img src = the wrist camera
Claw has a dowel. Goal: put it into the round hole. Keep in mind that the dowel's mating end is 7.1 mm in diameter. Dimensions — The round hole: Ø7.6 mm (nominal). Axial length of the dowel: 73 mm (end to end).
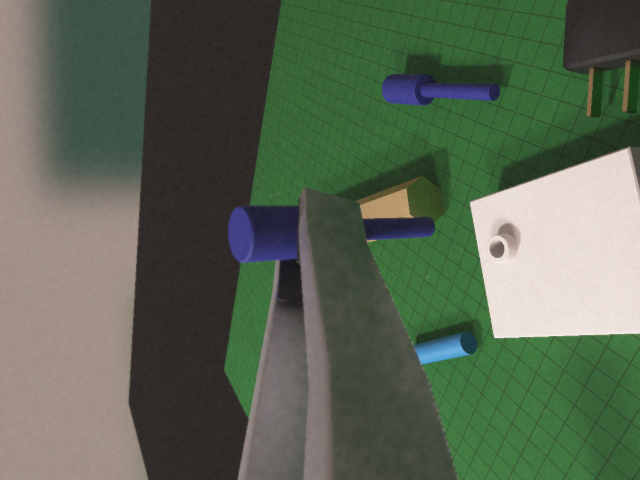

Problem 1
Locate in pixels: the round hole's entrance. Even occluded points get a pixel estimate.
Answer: (496, 248)
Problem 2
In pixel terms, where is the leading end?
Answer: (427, 227)
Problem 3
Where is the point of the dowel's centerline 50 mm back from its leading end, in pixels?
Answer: (309, 231)
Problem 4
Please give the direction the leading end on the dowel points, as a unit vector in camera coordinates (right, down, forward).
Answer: [0.81, -0.04, 0.58]
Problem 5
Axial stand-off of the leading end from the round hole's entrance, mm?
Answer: 41.2 mm
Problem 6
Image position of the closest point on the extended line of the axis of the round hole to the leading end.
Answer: (420, 254)
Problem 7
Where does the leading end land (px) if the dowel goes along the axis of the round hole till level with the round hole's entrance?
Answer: (504, 224)
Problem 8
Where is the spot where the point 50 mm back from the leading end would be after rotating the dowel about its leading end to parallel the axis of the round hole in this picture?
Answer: (304, 231)
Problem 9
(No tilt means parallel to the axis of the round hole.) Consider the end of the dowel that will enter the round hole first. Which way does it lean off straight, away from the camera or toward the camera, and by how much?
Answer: Away from the camera, 4°
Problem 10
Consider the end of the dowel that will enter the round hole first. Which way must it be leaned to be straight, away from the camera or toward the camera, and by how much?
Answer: Toward the camera, 4°
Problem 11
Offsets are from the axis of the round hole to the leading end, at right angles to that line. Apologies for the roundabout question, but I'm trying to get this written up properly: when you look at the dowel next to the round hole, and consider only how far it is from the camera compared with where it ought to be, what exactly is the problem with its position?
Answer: It's too close to the camera
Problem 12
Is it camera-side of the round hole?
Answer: Yes.
